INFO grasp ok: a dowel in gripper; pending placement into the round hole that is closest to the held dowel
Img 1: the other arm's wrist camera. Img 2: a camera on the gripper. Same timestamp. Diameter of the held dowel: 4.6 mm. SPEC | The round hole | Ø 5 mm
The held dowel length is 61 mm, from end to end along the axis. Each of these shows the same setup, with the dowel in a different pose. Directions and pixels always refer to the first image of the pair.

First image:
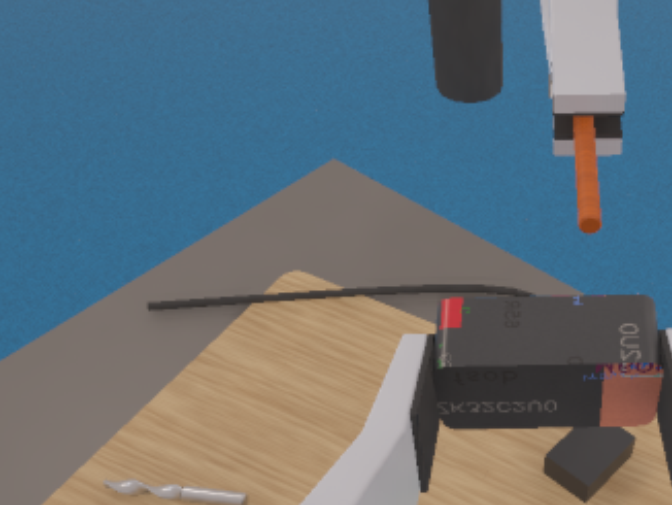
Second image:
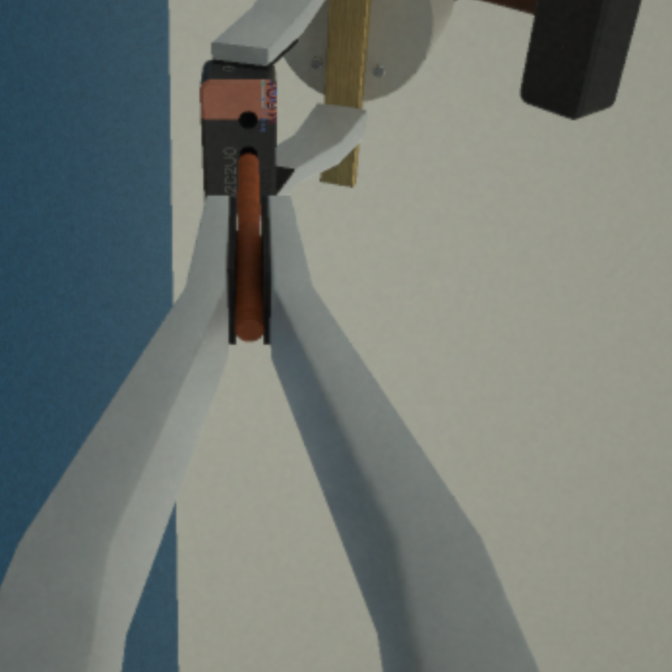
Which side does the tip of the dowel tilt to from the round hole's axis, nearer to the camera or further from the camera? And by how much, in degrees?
0 degrees
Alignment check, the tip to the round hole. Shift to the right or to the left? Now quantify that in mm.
0 mm

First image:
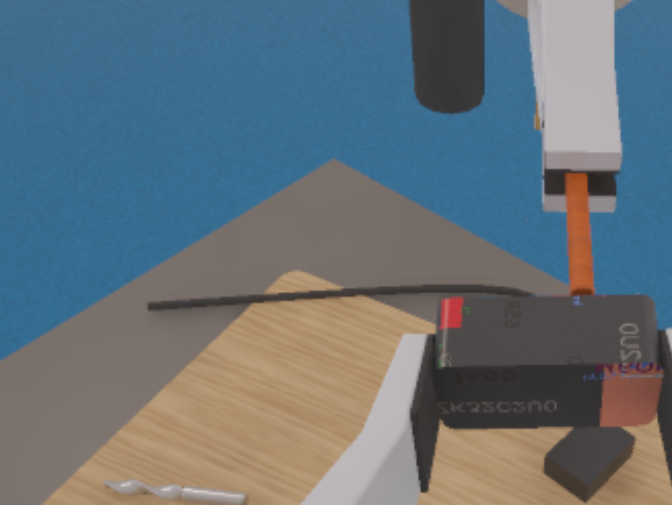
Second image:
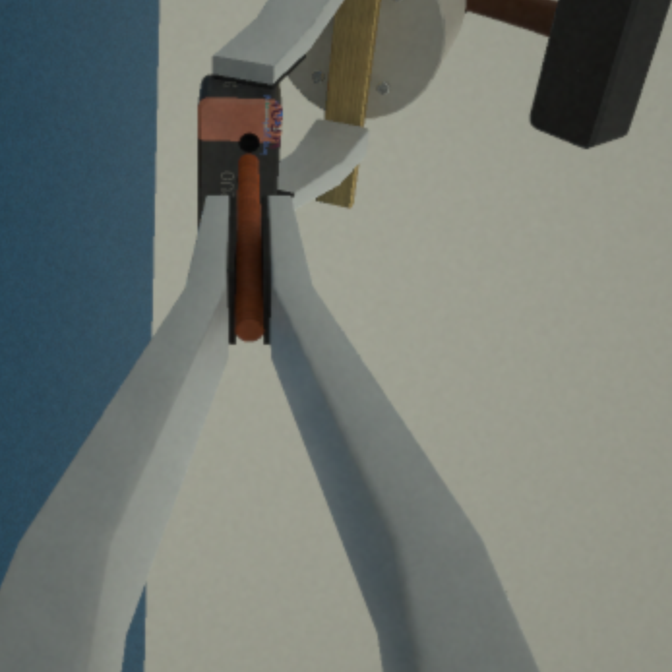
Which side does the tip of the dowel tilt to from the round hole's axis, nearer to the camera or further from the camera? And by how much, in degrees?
0 degrees
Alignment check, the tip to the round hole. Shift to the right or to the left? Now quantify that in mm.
right, 2 mm
